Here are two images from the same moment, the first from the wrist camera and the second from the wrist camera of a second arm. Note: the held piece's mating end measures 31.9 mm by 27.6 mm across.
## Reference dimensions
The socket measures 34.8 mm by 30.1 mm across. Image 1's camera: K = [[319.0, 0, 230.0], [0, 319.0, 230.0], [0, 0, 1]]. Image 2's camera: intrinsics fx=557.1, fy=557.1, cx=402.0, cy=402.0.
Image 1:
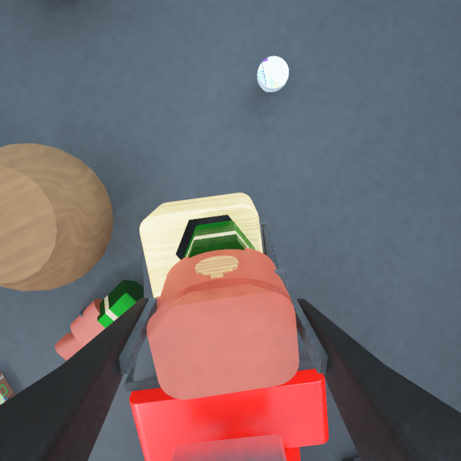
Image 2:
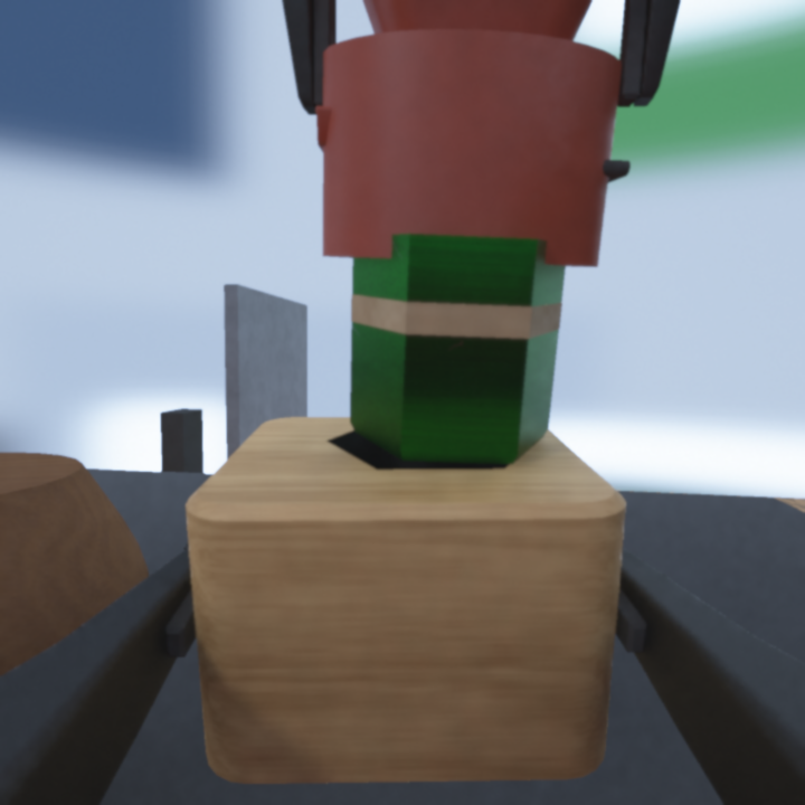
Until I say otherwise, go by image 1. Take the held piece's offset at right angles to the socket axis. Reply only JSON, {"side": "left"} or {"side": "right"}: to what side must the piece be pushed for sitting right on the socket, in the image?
{"side": "left"}
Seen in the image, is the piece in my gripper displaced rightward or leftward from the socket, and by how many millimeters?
Rightward, 3 mm
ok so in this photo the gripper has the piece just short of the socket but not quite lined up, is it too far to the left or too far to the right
too far to the right
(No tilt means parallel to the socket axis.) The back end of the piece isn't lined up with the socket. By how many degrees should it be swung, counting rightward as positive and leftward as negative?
-2.7°
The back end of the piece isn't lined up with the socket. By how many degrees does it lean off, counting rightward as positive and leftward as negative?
+2.7°
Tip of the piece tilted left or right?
Left
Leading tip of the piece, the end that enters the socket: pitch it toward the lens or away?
Away
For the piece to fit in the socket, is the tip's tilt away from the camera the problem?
No
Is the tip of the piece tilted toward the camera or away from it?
toward
